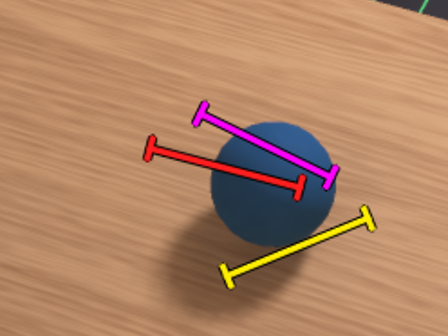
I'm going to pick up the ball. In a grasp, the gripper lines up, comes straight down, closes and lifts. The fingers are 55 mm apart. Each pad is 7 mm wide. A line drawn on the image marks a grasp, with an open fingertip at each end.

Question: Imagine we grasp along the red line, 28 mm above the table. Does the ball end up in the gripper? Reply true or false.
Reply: false
